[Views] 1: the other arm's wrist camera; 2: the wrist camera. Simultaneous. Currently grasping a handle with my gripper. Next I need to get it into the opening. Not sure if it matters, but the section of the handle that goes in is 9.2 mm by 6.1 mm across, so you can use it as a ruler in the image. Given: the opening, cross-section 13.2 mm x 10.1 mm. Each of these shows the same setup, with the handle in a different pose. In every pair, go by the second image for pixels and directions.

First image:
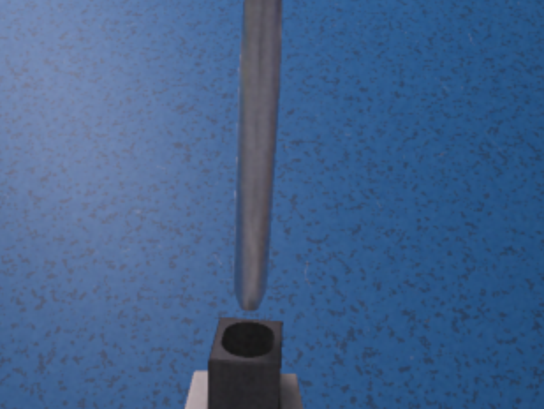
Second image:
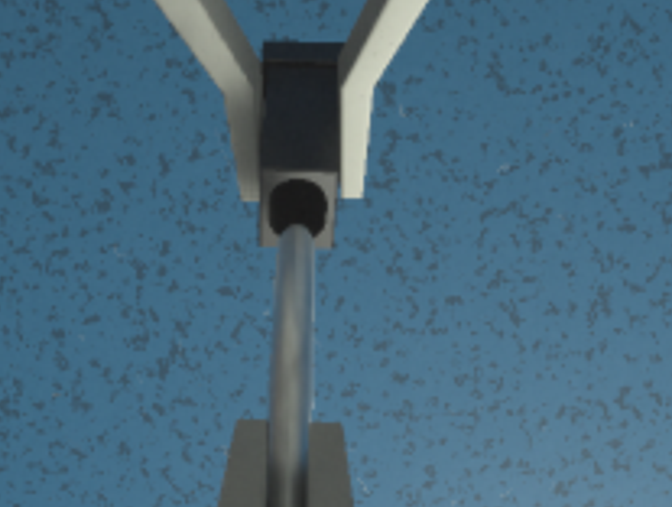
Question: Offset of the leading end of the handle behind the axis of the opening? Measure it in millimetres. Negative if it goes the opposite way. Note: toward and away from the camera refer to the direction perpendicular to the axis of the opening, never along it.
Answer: 0
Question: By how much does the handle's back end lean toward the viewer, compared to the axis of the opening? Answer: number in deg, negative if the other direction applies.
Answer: 0
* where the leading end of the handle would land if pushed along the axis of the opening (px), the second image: x=297, y=211

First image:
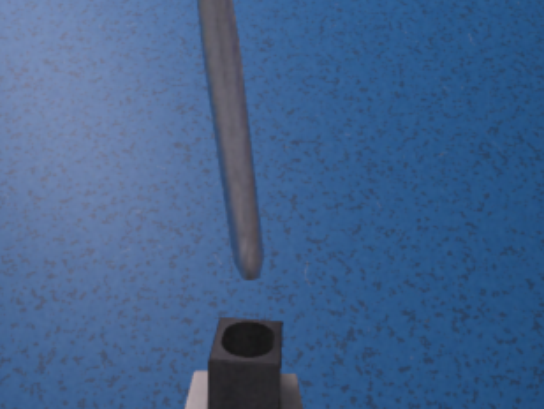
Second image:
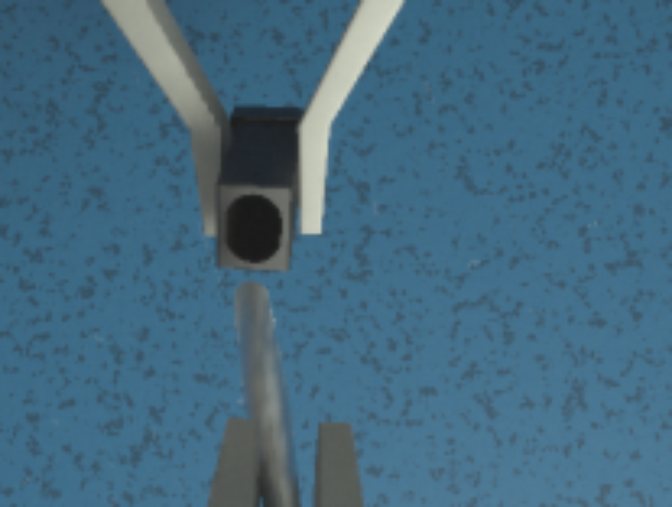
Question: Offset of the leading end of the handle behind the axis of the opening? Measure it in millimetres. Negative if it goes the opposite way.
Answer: 8
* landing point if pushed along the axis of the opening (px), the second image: x=255, y=270
